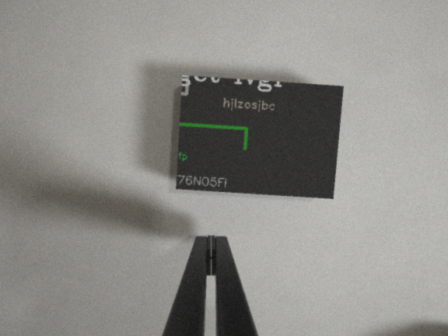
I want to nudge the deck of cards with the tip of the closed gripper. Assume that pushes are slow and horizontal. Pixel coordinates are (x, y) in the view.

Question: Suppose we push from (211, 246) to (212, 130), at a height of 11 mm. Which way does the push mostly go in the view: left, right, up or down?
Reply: up

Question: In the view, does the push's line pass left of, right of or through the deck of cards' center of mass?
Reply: Left of it

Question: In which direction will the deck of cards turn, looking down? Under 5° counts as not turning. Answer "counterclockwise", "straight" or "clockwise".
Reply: clockwise
